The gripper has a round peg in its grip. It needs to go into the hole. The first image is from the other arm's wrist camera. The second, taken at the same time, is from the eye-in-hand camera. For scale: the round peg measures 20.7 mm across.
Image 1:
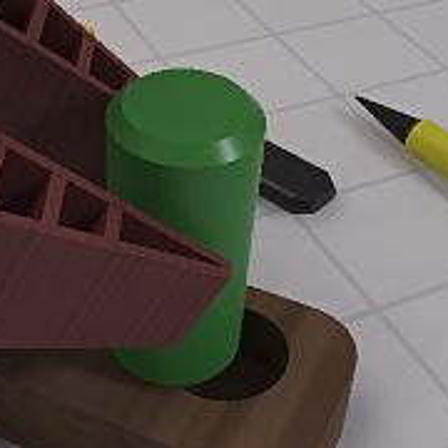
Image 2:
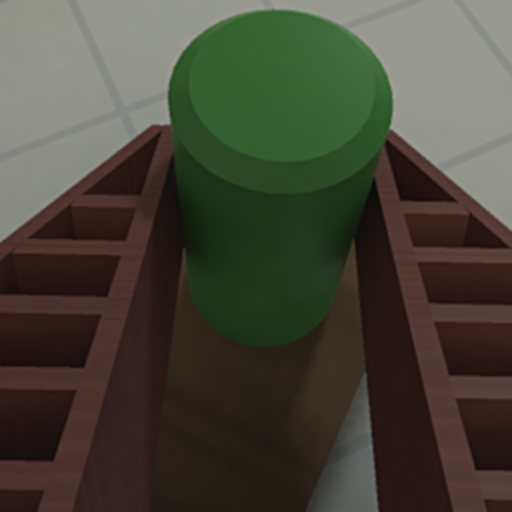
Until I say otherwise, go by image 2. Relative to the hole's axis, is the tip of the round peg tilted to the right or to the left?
Left
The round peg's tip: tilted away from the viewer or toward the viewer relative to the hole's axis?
Toward
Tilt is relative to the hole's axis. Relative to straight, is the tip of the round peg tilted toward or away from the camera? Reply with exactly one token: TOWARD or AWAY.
TOWARD
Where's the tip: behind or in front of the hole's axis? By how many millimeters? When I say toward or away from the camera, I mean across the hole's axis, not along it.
In front, 8 mm
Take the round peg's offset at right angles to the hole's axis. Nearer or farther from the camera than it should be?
nearer
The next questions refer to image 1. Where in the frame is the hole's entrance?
(224, 350)
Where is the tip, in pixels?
(174, 342)
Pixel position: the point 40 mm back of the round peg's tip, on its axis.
(185, 143)
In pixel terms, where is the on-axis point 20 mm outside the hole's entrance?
(230, 257)
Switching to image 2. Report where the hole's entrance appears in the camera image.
(268, 229)
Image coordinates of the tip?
(262, 279)
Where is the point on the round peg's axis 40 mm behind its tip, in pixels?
(278, 119)
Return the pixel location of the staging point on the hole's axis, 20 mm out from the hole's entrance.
(269, 162)
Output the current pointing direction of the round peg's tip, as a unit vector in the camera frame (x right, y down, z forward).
[-0.05, 0.50, 0.86]
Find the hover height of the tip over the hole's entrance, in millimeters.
1 mm
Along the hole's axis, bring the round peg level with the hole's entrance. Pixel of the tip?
(262, 281)
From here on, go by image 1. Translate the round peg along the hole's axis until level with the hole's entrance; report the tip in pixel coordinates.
(174, 345)
